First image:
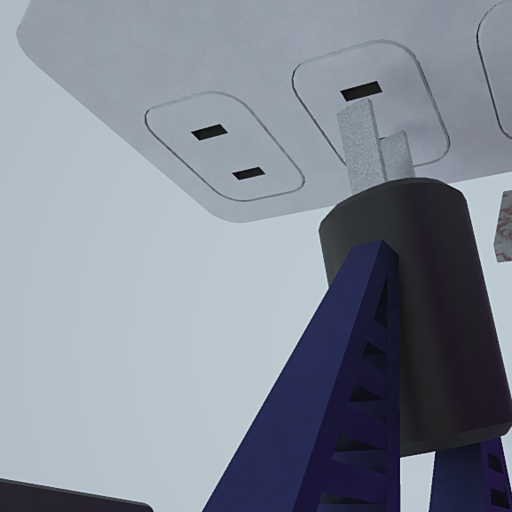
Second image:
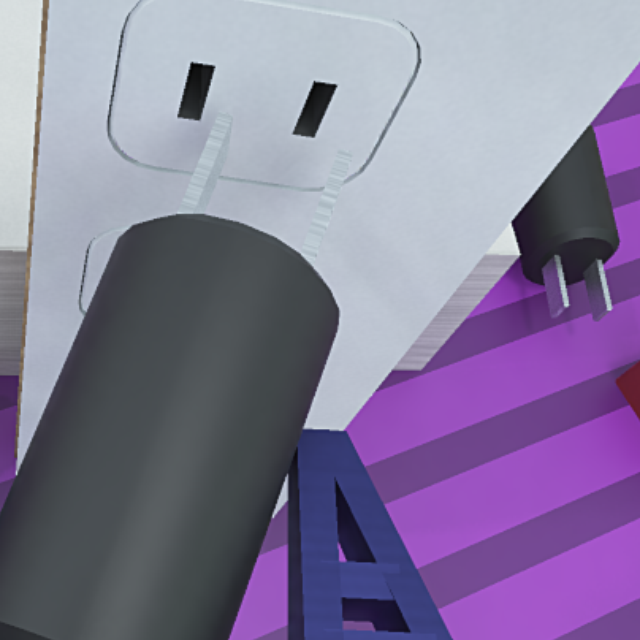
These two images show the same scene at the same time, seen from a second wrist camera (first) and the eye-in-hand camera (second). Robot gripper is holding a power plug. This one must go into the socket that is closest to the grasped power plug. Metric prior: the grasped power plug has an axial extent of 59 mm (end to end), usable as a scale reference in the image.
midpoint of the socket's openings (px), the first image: (375, 117)
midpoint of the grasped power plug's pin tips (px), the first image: (373, 122)
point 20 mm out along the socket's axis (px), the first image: (366, 204)
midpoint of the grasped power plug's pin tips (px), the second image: (282, 149)
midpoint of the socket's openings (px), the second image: (255, 101)
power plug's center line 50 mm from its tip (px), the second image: (109, 592)
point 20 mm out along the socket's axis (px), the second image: (255, 259)
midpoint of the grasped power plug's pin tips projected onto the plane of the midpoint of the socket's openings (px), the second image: (281, 115)
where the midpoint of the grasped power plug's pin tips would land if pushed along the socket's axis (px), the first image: (375, 103)
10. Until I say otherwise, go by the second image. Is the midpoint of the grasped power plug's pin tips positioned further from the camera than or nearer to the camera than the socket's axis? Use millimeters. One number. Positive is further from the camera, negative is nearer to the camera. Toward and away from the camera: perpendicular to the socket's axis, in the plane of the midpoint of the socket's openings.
2.2
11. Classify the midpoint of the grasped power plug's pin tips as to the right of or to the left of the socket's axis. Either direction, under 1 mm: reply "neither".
right
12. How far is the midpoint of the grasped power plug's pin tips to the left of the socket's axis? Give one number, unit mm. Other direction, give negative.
-2.7
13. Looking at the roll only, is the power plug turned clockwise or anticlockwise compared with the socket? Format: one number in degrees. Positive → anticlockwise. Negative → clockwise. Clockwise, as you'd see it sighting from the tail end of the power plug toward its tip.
8
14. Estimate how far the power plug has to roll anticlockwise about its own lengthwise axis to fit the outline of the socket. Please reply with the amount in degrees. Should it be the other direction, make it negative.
-8
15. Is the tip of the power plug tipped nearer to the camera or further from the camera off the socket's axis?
nearer
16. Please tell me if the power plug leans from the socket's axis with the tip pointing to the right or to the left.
right
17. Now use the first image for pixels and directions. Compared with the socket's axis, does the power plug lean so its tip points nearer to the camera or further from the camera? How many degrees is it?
nearer, 11 deg
